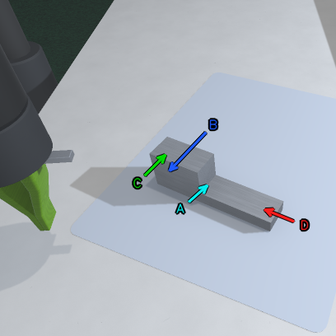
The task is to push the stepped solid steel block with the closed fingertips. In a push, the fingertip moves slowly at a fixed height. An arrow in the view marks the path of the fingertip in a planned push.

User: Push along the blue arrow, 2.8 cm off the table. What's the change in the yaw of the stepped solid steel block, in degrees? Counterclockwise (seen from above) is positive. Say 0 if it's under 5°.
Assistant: 28
